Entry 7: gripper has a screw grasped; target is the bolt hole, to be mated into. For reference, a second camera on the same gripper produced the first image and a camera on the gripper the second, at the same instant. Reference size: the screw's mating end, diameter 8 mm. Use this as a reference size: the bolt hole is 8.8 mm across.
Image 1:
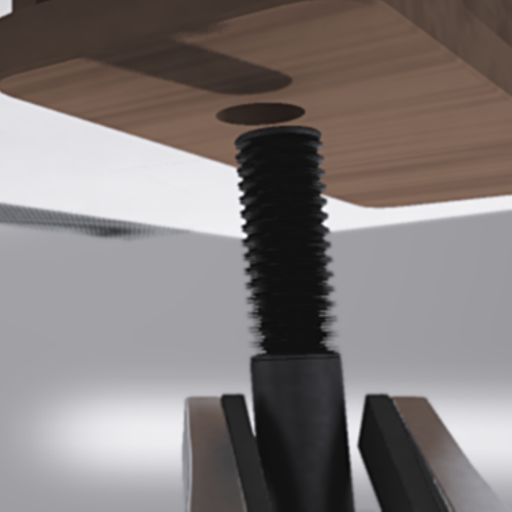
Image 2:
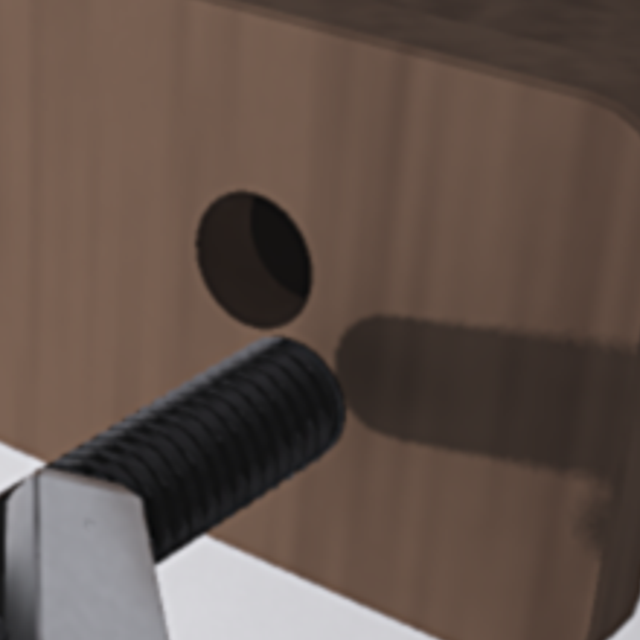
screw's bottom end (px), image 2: (294, 395)
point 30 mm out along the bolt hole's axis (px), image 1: (271, 425)
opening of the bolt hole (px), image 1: (260, 114)
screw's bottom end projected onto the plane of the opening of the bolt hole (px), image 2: (335, 371)
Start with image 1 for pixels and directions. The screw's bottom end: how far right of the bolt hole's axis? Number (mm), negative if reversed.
+1.6
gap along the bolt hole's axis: 4.3 mm
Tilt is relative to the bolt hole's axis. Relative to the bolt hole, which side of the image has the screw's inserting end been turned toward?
Left
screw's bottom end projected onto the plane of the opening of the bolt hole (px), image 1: (275, 90)
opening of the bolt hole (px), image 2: (252, 261)
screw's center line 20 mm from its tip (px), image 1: (295, 361)
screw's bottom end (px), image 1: (277, 136)
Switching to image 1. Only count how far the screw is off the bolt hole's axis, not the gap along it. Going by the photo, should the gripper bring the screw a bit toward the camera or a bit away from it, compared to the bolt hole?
A bit away from the camera, 8.2 mm.
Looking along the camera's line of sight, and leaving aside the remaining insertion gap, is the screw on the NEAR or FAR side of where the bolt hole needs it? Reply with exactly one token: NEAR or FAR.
NEAR
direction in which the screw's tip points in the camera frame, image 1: [-0.03, -0.98, 0.21]
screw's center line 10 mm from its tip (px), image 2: (186, 463)
